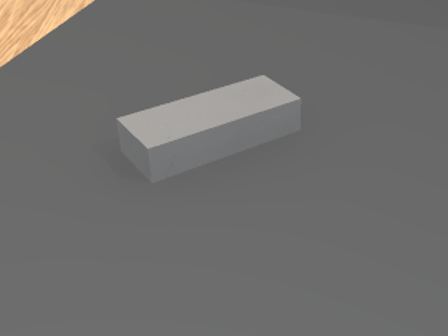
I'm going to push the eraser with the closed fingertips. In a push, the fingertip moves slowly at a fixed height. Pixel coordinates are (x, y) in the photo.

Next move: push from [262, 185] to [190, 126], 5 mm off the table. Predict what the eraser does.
It slides, and turns clockwise by about 35° (seen from above).
